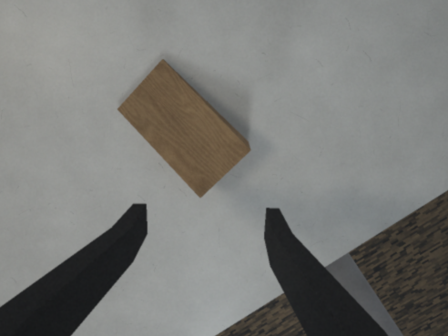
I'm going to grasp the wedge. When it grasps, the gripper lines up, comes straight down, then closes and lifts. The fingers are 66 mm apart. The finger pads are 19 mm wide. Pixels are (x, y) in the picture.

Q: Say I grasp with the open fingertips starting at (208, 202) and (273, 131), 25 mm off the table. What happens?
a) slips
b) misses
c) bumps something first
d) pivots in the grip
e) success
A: b
